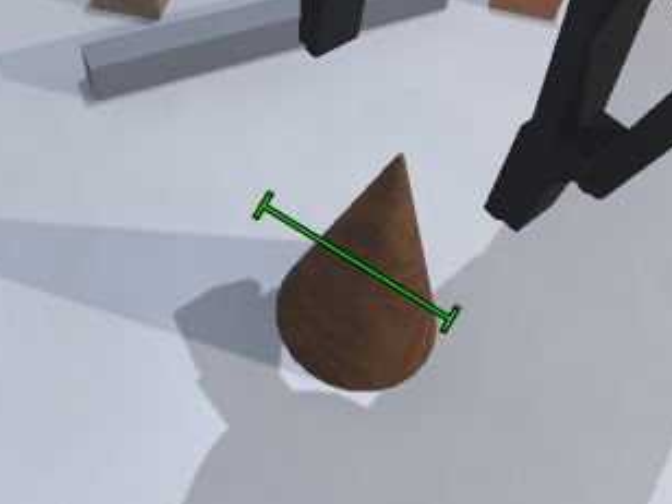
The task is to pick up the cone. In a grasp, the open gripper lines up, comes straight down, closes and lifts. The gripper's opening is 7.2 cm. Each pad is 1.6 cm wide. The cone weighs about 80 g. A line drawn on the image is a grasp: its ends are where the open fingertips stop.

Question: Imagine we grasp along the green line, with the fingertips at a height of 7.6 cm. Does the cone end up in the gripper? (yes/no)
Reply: no
